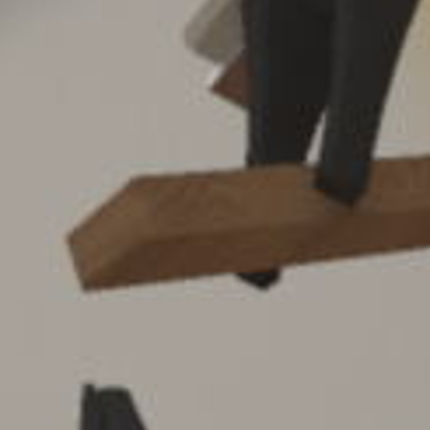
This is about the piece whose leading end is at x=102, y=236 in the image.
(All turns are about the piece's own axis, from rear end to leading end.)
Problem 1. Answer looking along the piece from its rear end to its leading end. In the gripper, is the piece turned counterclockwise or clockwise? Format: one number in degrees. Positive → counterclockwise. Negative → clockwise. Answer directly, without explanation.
8
